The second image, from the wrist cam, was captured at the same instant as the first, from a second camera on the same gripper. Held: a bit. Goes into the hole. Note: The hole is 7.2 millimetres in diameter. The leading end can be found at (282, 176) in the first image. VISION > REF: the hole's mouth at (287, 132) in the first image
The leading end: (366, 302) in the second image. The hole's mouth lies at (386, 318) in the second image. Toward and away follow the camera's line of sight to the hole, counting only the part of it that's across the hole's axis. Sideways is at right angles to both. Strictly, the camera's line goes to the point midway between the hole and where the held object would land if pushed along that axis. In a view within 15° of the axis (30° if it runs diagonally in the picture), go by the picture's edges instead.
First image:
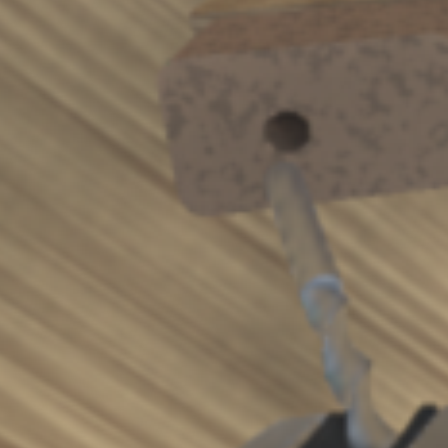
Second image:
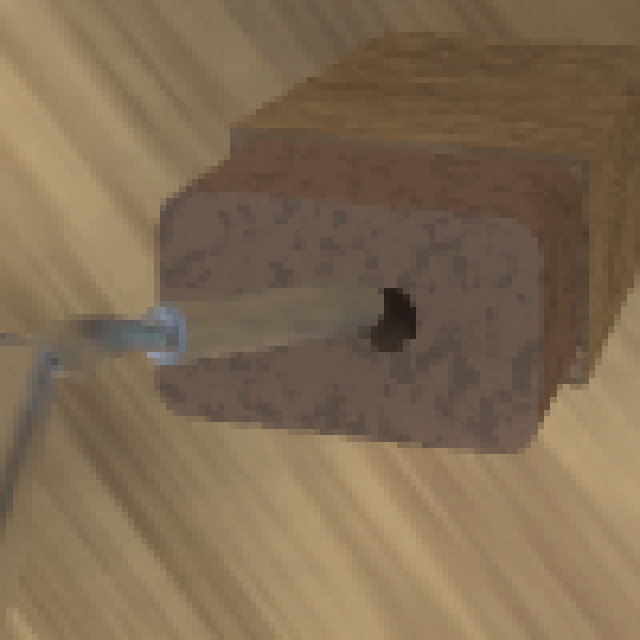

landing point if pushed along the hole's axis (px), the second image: (386, 280)
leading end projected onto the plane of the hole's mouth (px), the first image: (292, 157)

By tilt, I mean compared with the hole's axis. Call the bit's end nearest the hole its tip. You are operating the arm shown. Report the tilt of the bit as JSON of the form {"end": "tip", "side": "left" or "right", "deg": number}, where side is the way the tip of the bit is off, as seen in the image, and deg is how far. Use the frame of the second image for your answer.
{"end": "tip", "side": "right", "deg": 19}

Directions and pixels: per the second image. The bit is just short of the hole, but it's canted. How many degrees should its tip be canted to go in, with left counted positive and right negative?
+19°
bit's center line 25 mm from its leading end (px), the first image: (311, 261)
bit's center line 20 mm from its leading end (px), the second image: (251, 320)
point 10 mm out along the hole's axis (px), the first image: (273, 154)

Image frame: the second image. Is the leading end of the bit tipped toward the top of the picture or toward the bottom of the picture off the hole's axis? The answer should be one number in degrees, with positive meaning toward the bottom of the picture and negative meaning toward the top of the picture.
+11

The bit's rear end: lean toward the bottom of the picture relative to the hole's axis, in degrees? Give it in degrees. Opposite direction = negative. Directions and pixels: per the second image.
-11

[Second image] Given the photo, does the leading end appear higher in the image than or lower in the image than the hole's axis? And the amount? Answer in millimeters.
higher, 4.5 mm

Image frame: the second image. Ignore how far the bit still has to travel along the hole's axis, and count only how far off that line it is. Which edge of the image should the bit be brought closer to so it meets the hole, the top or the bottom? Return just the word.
bottom

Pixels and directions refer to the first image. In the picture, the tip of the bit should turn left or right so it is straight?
right

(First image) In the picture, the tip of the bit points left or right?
left
